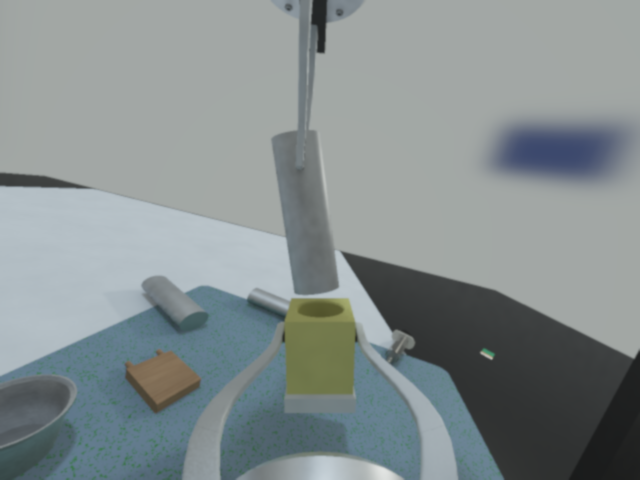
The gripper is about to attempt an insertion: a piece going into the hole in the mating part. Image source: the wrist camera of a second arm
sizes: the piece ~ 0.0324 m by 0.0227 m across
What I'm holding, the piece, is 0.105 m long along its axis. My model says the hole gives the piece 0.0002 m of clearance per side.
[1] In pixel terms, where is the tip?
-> (316, 289)

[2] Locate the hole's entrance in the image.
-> (320, 308)

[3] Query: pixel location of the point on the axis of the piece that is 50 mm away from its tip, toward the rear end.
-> (306, 219)

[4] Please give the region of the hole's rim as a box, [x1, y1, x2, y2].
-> [296, 301, 343, 316]

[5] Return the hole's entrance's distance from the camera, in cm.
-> 17.4 cm

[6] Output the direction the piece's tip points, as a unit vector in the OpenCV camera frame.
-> [0.13, 0.99, 0.11]

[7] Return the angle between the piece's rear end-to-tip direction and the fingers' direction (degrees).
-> 15°

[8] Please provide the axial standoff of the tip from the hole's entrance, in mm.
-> 12 mm

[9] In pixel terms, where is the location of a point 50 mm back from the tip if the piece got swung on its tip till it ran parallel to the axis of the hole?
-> (316, 218)

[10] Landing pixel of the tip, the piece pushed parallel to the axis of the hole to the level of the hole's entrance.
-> (316, 305)

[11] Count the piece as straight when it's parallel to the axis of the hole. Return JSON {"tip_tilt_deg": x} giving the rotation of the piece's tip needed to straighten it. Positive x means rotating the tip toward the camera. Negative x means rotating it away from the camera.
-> {"tip_tilt_deg": -5}

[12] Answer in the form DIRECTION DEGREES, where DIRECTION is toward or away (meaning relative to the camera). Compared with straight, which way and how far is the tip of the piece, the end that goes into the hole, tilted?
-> toward 5

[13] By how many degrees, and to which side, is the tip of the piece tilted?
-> 8° to the right

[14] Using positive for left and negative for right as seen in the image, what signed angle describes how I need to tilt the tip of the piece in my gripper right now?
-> 8°

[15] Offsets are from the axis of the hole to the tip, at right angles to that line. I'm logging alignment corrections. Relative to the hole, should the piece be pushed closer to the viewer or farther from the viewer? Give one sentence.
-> It should be pushed closer to the viewer.

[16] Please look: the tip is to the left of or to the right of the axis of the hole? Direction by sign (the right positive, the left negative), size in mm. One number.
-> -2

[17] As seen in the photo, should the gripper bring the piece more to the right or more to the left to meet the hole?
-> It should bring it more to the right.
